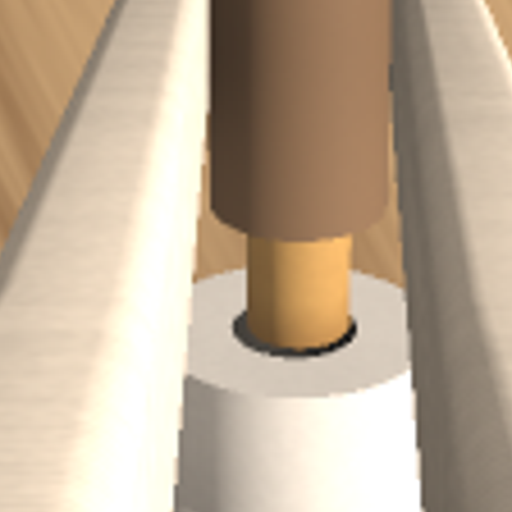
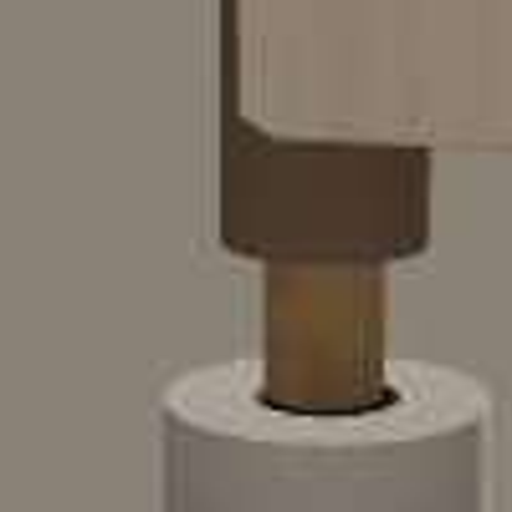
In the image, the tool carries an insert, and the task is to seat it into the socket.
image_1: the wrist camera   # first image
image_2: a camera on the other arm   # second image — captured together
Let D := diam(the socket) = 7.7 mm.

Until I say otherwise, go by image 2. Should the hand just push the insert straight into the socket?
Yes. It's lined up and straight, so slide it straight in.
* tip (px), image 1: (298, 324)
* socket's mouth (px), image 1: (294, 327)
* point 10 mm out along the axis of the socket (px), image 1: (295, 191)
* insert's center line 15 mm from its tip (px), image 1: (298, 118)
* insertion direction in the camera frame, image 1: [0.00, 0.96, 0.28]
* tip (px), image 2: (323, 392)
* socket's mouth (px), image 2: (326, 396)
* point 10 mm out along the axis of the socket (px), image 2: (328, 228)
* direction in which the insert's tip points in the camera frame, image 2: [0.00, 0.95, 0.31]
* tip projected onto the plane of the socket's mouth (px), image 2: (323, 395)
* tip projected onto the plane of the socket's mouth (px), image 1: (297, 326)
